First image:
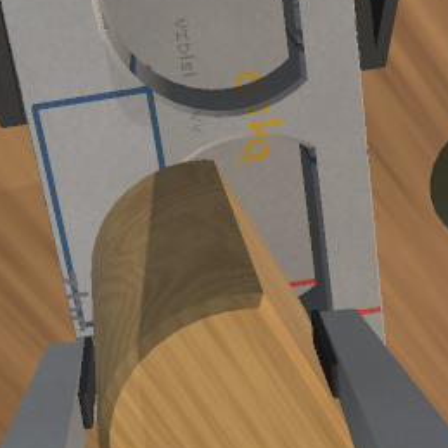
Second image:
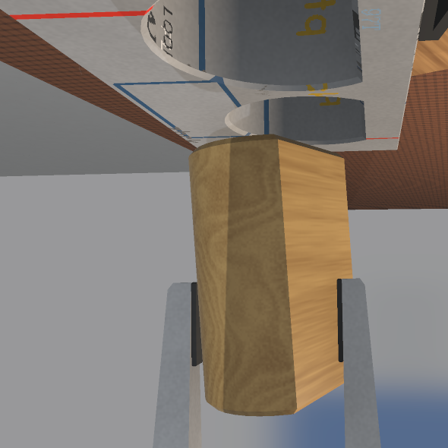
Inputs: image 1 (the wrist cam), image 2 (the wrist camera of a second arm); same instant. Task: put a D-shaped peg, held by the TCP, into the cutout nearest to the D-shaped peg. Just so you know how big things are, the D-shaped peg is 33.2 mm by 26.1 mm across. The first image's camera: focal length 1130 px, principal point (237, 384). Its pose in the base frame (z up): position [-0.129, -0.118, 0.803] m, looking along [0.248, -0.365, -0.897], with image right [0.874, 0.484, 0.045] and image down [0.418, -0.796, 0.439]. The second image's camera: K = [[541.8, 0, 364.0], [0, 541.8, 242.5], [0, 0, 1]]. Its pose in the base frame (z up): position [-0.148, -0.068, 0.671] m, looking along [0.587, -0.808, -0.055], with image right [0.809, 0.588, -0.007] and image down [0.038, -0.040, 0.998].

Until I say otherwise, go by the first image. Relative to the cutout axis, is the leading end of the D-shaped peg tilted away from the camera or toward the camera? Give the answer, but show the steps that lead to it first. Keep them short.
If it were straight, the D-shaped peg would be seen about 20° from end-on
It's seen about 23° from end-on
Its tail end leans 23 - 20 = 3° away from the camera, so its leading end points toward the camera
Final answer: toward

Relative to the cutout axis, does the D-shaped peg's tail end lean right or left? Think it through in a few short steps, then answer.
Leading end at (204, 266)
30 mm back along its center line: (229, 358)
If it were straight, that would be at (216, 349)
The difference has a component of 11.0 px right
At about 8.07 px/mm, that's 11.0 / 8.07 = 1.4 mm
Its tail end leans asin(1.4 / 30) = 3° that way, so its leading end points left
Final answer: right

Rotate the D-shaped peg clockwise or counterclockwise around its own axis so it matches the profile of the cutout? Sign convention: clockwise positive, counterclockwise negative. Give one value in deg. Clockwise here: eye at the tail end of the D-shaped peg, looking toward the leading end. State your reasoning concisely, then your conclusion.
Across its leading end, its midline runs from (136, 307) to (273, 225)
Matched to the cutout, that would run from (125, 281) to (282, 252)
So it's rolled about 22° counterclockwise
Final answer: 22
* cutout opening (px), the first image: (256, 248)
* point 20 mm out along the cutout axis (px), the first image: (270, 296)
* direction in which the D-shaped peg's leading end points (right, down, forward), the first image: [-0.13, -0.47, 0.87]
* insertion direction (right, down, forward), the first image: [-0.08, -0.43, 0.90]
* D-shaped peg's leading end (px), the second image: (273, 150)
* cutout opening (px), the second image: (313, 124)
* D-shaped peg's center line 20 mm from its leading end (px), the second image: (280, 248)
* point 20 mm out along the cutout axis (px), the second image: (315, 221)
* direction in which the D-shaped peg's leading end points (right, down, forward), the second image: [-0.07, -1.00, 0.01]
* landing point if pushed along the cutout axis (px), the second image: (273, 125)
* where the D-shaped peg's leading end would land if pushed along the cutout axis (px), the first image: (202, 255)
